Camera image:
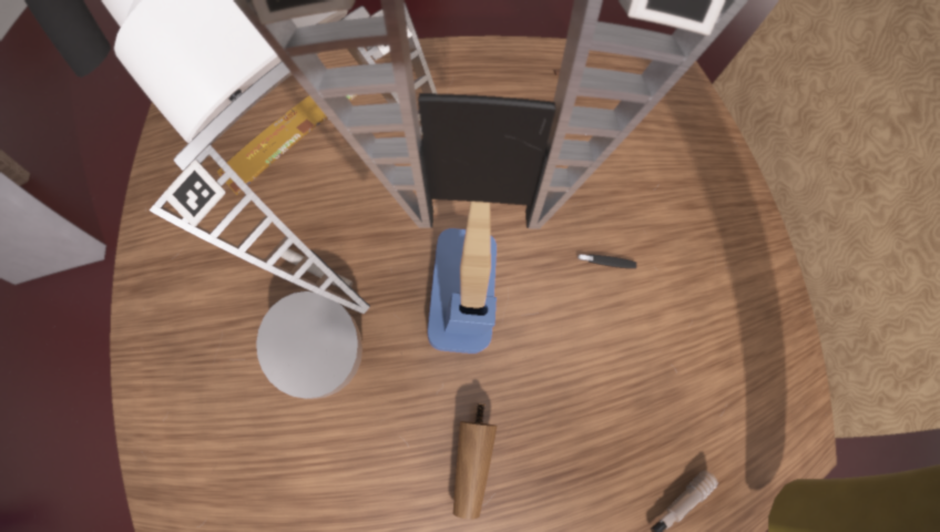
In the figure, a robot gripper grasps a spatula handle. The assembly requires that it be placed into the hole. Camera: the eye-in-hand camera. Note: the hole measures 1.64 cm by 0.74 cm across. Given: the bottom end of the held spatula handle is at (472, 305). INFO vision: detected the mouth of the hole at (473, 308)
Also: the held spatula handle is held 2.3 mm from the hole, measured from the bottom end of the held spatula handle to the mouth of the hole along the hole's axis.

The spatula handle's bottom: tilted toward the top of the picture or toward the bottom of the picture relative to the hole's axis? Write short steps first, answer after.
Bottom at (472, 305)
50 mm back along its center line: (475, 267)
If it were straight, that would be at (489, 278)
The difference has a component of 10.6 px toward the top of the picture
At about 2.29 px/mm, that's 10.6 / 2.29 = 4.6 mm
Its upper end leans asin(4.6 / 50) = 5° that way, so its bottom points toward the bottom of the picture
Final answer: Down
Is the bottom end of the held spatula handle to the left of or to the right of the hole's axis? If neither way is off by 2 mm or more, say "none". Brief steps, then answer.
Bottom at (472, 305), hole at (473, 308)
Gap along the axis ≈ 2.3 mm
Pushed straight in, it lands at (472, 306)
Its miss has a component of 1.6 px to the left
Scale that way ≈ 1.82 px/mm
Offset = 1.6 / 1.82 = 0.9 mm
Final answer: none
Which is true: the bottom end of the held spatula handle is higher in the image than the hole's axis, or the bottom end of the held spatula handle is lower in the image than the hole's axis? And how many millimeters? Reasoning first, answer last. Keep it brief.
Bottom at (472, 305), hole at (473, 308)
Gap along the axis ≈ 2.3 mm
Pushed straight in, it lands at (472, 306)
Its miss has a component of 2.4 px toward the top of the picture
Scale that way ≈ 1.79 px/mm
Offset = 2.4 / 1.79 = 1.3 mm
Final answer: Higher, 1.3 mm
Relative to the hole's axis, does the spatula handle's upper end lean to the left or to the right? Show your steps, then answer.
Bottom at (472, 305)
50 mm back along its center line: (475, 267)
If it were straight, that would be at (489, 278)
The difference has a component of 13.2 px to the left
At about 2.38 px/mm, that's 13.2 / 2.38 = 5.5 mm
Its upper end leans asin(5.5 / 50) = 6° that way, so its bottom points to the right
Final answer: Left
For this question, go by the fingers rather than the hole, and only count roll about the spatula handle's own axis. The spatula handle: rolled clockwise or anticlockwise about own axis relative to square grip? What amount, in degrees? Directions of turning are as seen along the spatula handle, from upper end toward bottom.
Clockwise, 4°
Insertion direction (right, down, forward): [-0.10, 0.33, 0.94]
